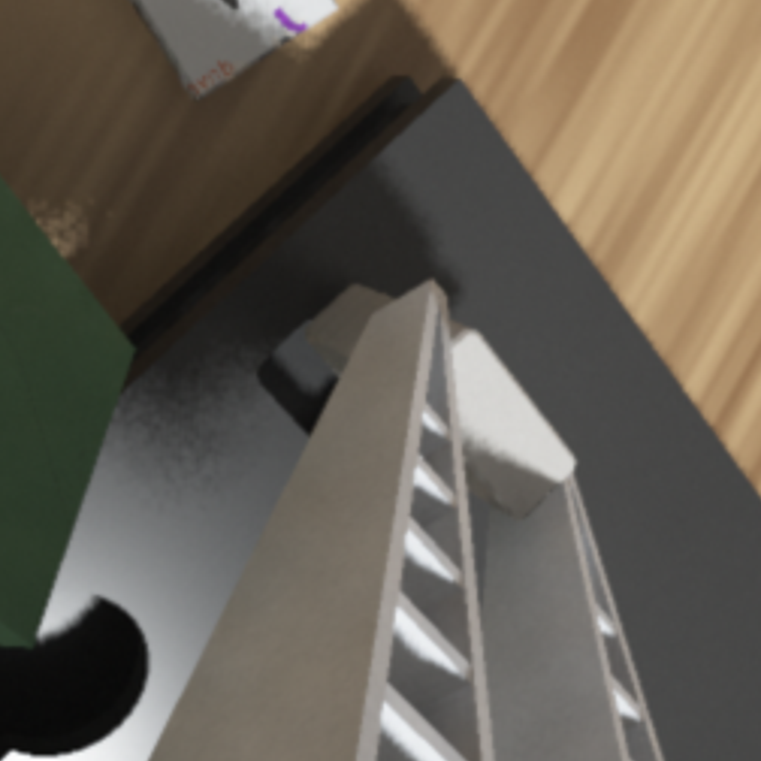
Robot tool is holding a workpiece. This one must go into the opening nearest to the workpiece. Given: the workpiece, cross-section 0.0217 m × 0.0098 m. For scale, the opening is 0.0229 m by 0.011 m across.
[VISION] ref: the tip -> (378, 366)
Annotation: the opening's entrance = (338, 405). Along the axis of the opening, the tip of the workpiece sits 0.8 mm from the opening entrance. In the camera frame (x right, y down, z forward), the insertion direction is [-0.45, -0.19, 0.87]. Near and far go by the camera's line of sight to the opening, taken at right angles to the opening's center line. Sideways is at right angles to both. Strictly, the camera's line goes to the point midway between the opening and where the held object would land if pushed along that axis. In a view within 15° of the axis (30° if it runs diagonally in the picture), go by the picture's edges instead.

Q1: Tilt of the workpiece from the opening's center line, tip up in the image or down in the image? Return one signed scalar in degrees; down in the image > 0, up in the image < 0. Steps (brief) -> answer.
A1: Tip at (378, 366)
30 mm back along its center line: (482, 420)
If it were straight, that would be at (484, 423)
The difference has a component of 1.5 px up in the image
At about 9.15 px/mm, that's 1.5 / 9.15 = 0.2 mm
Its rear end leans asin(0.2 / 30) = 0° that way
Final answer: 0
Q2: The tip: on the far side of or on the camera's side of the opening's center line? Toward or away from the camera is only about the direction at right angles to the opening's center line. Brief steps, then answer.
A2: Tip at (378, 366), opening at (338, 405)
Gap along the axis ≈ 0.8 mm
Pushed straight in, it lands at (375, 365)
Its miss has a component of 11.6 px away from the camera
Scale that way ≈ 6.99 px/mm
Offset = 11.6 / 6.99 = 1.7 mm
Final answer: far side
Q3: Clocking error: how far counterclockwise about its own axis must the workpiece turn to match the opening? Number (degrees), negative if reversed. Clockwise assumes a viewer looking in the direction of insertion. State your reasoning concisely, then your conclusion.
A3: Across its tip, its midline runs from (353, 389) to (402, 343)
Matched to the opening, that would run from (353, 390) to (402, 342)
So it's rolled about 1° clockwise
Final answer: 1
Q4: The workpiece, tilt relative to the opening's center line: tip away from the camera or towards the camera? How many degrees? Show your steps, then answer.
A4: If it were straight, the workpiece would be seen about 26° from end-on
It's seen about 25° from end-on
Its rear end leans 26 - 25 = 1° towards the camera, so its tip points away from the camera
Final answer: away, 1 degree
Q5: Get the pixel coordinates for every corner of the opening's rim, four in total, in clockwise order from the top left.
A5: (250, 373), (314, 313), (419, 434), (361, 493)
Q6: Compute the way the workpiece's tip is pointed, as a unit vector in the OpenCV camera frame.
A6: [-0.44, -0.18, 0.88]
